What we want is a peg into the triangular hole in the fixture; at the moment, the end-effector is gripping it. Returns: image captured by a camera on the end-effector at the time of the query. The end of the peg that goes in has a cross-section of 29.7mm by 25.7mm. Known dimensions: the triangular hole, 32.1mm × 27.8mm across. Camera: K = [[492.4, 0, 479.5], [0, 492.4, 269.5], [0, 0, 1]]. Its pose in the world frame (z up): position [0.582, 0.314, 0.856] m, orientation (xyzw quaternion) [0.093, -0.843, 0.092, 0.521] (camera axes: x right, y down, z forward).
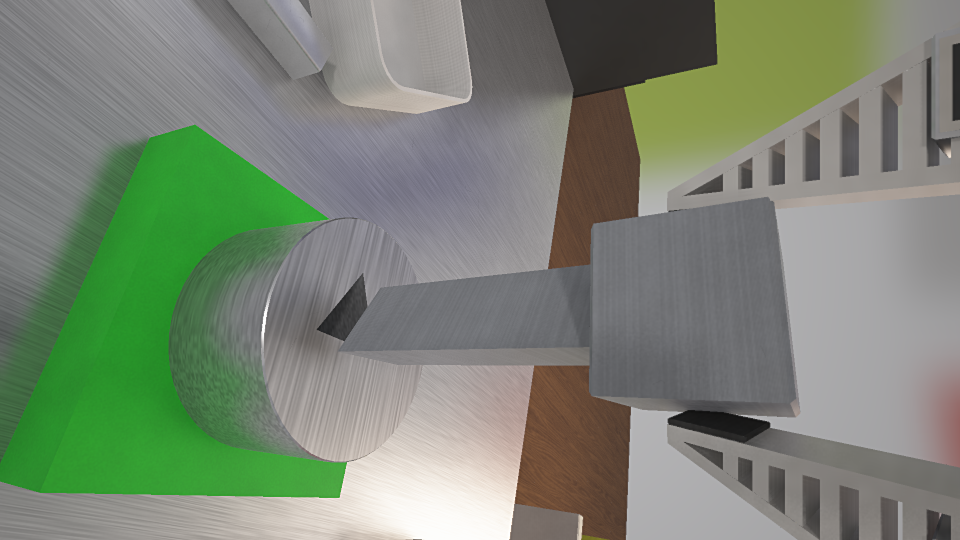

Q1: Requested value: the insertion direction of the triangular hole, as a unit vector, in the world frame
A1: [0.00, 0.00, -1.00]
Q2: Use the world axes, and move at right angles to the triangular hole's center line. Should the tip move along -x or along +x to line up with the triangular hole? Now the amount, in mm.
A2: -x, 3 mm
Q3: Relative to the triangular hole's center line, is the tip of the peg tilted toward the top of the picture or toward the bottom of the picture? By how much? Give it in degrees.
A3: Down, 2 degrees
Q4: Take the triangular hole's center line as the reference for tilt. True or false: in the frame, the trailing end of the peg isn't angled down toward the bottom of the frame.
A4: True
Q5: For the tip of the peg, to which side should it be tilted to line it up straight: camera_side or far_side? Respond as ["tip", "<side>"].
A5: ["tip", "camera_side"]
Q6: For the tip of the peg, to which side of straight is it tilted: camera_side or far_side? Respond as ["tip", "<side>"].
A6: ["tip", "far_side"]
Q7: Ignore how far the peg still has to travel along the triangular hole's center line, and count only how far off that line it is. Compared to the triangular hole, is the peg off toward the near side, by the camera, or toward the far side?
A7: Toward the near side, 4 mm.
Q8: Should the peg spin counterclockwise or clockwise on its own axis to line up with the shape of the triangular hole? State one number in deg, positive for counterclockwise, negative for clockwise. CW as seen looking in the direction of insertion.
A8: -5
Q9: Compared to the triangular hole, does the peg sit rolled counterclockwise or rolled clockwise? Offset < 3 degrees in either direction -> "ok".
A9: Counterclockwise
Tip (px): (373, 334)
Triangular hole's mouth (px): (352, 318)
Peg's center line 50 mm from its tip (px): (495, 329)
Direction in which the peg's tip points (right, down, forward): [-0.84, 0.10, 0.53]
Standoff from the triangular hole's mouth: 13 mm
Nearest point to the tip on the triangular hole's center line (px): (380, 317)
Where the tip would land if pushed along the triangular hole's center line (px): (345, 334)
